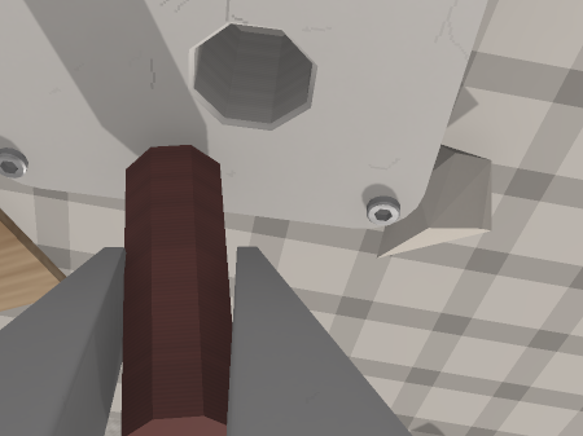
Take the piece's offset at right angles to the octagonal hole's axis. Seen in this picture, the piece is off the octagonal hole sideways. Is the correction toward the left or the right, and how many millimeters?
Toward the right, 8 mm
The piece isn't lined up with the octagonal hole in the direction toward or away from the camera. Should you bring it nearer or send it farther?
Nearer
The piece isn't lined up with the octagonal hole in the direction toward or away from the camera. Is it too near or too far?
Too far
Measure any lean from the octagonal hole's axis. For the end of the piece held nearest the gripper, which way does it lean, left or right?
right
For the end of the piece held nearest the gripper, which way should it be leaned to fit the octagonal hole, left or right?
left
